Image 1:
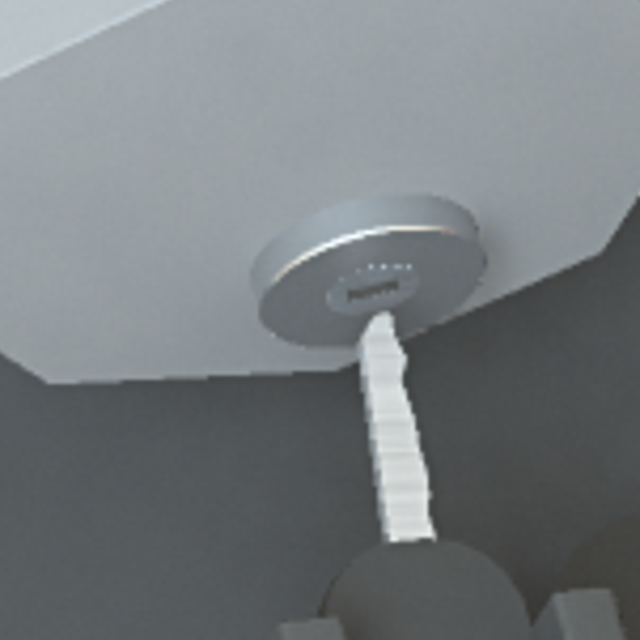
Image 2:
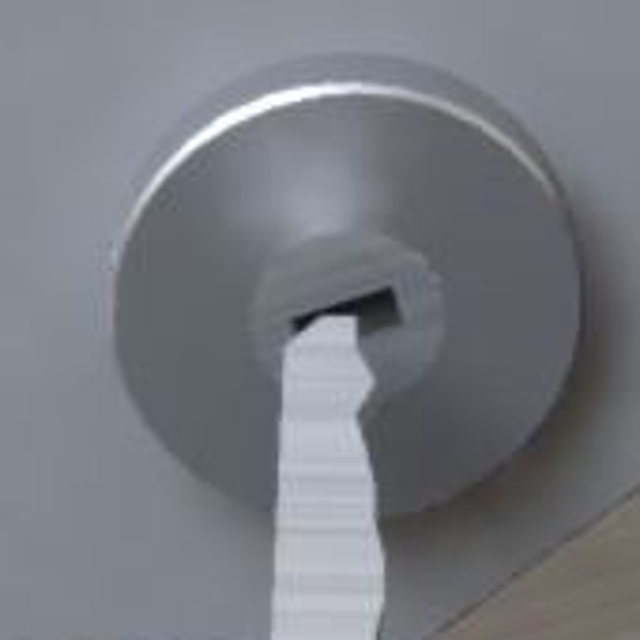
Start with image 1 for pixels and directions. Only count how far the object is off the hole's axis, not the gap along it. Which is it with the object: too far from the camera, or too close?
Too close to the camera, 2 mm.

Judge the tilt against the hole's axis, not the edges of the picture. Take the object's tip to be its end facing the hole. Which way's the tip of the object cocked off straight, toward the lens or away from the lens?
Toward

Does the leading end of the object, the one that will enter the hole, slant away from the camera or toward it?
toward

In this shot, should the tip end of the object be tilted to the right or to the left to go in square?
It should be tilted to the left.
